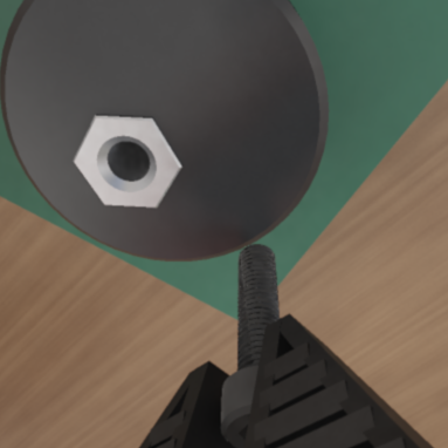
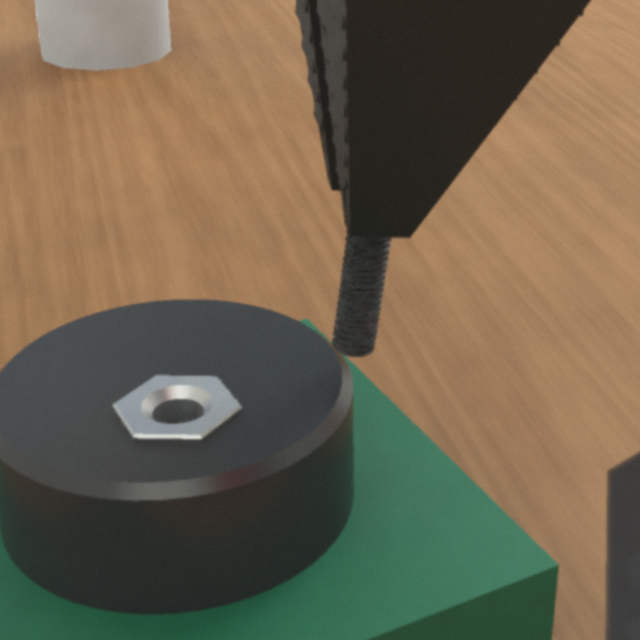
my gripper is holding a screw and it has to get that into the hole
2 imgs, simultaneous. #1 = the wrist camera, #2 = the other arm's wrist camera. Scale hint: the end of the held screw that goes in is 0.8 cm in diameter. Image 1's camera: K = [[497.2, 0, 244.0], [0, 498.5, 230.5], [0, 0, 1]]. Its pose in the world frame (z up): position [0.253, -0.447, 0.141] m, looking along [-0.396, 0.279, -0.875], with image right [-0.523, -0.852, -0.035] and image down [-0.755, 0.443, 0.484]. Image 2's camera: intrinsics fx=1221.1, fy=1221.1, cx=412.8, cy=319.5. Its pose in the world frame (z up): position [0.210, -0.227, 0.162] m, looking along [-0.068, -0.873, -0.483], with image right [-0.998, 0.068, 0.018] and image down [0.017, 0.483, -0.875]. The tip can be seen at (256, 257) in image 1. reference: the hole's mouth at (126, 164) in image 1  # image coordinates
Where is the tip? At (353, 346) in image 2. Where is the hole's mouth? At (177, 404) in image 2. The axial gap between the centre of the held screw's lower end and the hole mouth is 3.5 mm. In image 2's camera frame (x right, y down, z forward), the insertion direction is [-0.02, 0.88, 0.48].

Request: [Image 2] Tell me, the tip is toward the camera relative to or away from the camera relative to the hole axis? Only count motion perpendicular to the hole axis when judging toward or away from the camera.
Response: away
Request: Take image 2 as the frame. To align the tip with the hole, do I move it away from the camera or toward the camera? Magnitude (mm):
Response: 10.7 mm toward
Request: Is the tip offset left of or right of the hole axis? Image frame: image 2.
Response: right
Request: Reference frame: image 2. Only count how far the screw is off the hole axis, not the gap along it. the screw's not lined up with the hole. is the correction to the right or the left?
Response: to the left
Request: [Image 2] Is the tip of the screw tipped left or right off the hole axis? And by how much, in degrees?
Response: 7 deg left
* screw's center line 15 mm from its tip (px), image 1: (258, 308)
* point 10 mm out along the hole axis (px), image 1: (113, 184)
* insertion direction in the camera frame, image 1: [0.04, -0.48, 0.87]
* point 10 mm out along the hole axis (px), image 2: (172, 353)
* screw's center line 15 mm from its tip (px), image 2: (363, 273)
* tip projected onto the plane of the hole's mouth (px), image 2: (353, 363)
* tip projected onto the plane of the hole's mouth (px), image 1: (257, 249)
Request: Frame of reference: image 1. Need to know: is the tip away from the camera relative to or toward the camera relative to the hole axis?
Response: away
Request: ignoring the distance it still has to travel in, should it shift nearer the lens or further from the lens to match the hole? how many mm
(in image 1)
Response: nearer the lens, 10.9 mm
